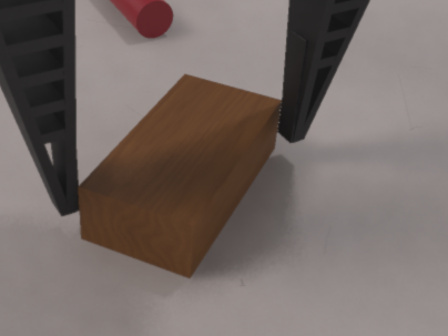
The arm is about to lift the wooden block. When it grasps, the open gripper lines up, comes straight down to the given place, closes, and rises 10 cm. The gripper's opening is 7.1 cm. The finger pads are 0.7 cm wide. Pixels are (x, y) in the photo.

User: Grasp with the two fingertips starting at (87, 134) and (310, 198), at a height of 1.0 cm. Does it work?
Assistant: Yes
